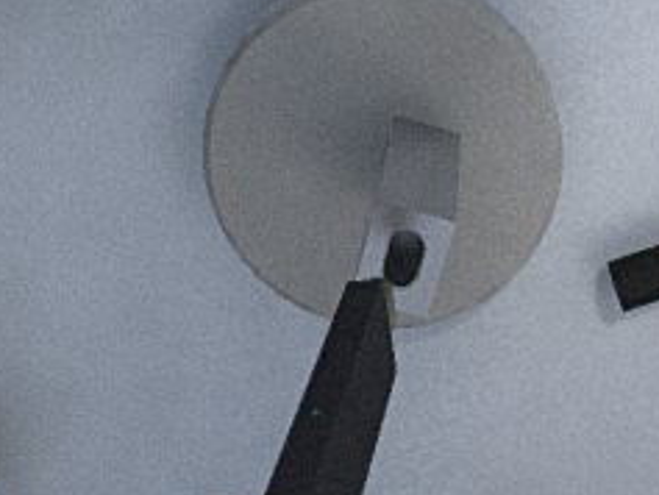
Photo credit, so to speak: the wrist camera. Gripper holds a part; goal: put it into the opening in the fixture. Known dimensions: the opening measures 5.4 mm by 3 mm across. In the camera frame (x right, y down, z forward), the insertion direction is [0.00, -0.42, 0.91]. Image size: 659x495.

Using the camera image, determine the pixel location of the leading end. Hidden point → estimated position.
(382, 297)
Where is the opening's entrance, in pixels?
(403, 260)
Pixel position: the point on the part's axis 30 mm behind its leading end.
(335, 439)
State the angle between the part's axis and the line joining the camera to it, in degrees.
20°
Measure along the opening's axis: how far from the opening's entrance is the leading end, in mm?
10.7 mm
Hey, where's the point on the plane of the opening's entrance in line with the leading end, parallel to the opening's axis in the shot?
(388, 256)
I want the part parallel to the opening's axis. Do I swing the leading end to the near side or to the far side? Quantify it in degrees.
0°
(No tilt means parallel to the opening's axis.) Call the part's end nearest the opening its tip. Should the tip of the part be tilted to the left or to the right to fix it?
The tip should be tilted to the left.
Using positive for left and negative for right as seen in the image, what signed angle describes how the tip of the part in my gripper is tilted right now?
-3°
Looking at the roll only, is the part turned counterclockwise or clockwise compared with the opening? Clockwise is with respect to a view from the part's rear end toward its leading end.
counterclockwise
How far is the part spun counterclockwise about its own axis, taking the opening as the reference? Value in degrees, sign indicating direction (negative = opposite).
24
